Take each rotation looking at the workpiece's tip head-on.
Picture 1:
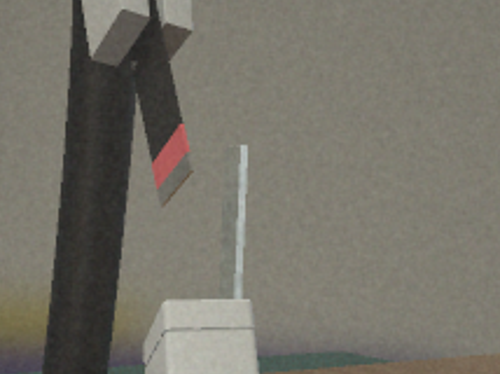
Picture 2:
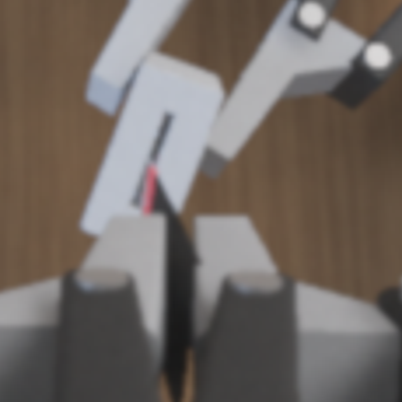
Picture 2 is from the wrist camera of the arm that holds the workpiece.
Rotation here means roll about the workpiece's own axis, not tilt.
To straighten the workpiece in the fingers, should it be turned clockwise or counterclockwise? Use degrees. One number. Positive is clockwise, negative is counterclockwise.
7
